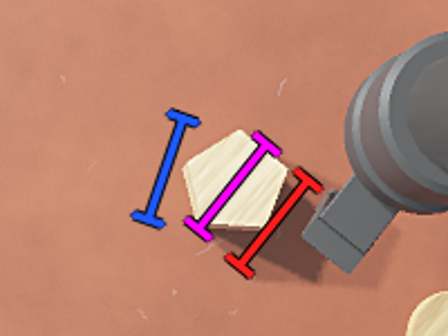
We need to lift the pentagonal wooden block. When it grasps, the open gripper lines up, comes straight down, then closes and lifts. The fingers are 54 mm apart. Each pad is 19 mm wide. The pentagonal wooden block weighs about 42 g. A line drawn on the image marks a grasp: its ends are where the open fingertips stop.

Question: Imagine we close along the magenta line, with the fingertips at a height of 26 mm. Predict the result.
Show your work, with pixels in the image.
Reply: Open fingertips: (198, 229) and (266, 144)
Way in: clear.
The fingers overlap it by 18 mm from their tips.
Width at the pads: 46 mm
Once gripped, the pads press on it head-on.
Weight: about 42 g
Center of mass: (233, 184), 2 mm horizontally from the middle of where it's gripped
The pads can hold that.
Answer: It's held firmly, and lifts cleanly.
